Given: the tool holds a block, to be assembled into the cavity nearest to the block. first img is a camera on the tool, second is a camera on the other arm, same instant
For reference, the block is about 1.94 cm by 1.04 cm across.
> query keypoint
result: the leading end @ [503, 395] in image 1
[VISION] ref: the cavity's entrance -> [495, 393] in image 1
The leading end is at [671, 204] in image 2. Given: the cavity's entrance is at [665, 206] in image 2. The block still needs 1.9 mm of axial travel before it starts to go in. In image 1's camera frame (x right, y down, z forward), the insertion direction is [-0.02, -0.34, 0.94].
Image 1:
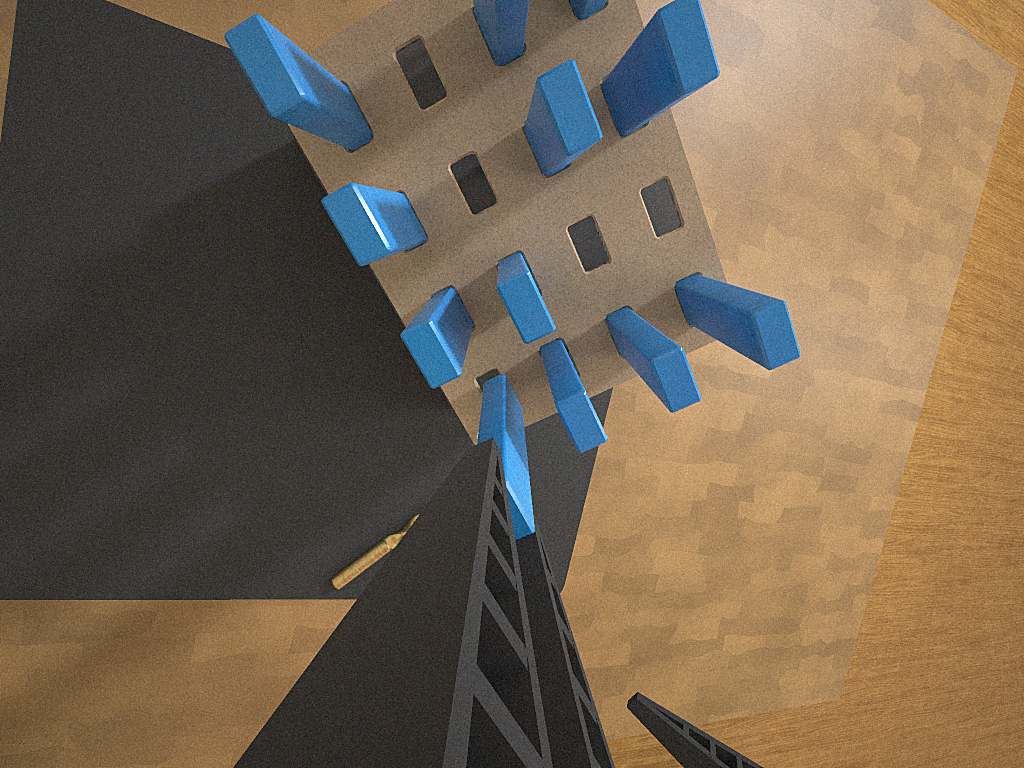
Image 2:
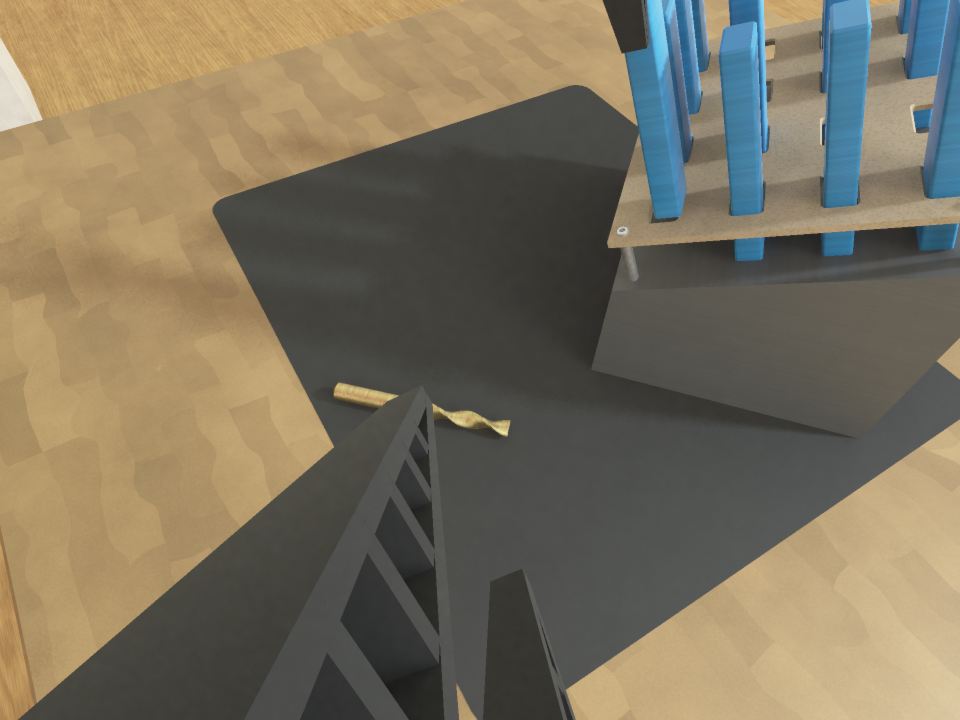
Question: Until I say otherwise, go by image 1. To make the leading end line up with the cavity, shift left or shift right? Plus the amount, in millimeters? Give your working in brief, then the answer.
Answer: Leading end at [503, 395], cavity at [495, 393]
Gap along the axis ≈ 1.9 mm
Pushed straight in, it lands at [503, 394]
Its miss has a component of 7.6 px right
Scale that way ≈ 2.24 px/mm
Offset = 7.6 / 2.24 = 3.4 mm
Final answer: 3.4 mm left

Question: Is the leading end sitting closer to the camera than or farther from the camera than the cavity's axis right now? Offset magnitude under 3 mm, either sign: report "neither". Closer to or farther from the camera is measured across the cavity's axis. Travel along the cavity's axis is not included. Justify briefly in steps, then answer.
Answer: Image 1: leading end at [503, 395], cavity at [495, 393]
Image 2: leading end at [671, 204], cavity at [665, 206]
Let g be the gap along the axis, d the offset away from image 1's camera, and s the offset to the right in image 1
s ≈ 3.4 mm
In image 1 it looks 0.9 mm out along the axis: 0.36 g + 0.93 d - 0.02 s = 0.9
In image 2 it looks 0.1 mm out along the axis: 0.82 g - 0.44 d - 0.37 s = 0.1
Solving: g = 1.8 mm, d = 0.3 mm
Final answer: neither

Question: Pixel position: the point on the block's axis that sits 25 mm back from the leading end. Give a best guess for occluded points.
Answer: [503, 418]

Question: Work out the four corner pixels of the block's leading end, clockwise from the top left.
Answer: [485, 382], [503, 374], [520, 408], [503, 415]

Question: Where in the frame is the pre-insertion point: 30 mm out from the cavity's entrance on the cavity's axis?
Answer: [494, 421]

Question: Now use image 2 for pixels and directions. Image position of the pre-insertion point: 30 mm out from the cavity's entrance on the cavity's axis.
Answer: [654, 141]

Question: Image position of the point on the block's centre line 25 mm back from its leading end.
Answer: [662, 150]

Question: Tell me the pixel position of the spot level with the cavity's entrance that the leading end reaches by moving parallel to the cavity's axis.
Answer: [671, 208]

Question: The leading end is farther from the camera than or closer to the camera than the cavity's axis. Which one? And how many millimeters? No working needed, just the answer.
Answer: 2.5 mm closer
